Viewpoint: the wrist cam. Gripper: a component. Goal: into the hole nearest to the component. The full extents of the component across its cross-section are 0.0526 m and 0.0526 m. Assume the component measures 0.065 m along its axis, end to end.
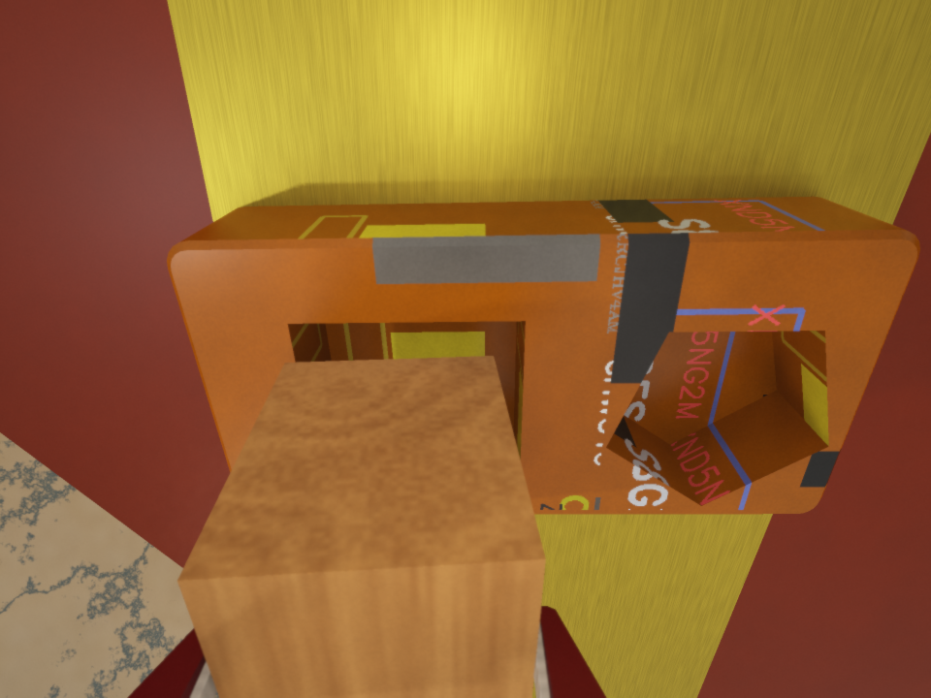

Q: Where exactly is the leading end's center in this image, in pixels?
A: (396, 443)
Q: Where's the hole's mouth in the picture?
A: (413, 419)
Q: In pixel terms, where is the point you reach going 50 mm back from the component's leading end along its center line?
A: (384, 602)
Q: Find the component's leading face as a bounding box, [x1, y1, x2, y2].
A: [284, 355, 493, 518]
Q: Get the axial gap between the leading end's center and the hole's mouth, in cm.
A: 0.46 cm
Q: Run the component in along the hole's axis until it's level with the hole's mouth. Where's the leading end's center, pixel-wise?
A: (398, 432)
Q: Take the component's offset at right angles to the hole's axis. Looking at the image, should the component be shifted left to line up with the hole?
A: No
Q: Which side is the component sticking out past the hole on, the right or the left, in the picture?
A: left
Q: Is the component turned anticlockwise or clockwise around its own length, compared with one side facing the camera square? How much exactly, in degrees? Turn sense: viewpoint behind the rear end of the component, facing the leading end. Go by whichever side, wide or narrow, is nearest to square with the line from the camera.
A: anticlockwise, 7 degrees
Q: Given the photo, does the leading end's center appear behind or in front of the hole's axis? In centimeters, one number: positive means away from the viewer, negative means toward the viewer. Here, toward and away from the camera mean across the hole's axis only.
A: +0.54
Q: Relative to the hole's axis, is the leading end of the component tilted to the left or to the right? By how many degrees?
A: left, 5 degrees
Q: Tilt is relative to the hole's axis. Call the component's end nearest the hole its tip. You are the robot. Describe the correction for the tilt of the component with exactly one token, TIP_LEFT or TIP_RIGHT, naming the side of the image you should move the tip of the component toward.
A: TIP_RIGHT
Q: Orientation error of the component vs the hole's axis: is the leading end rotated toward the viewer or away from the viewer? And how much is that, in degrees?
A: away, 2 degrees
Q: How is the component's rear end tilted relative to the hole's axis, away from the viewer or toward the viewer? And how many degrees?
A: toward, 2 degrees
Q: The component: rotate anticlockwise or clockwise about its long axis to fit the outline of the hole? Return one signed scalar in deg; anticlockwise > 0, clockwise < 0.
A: +1
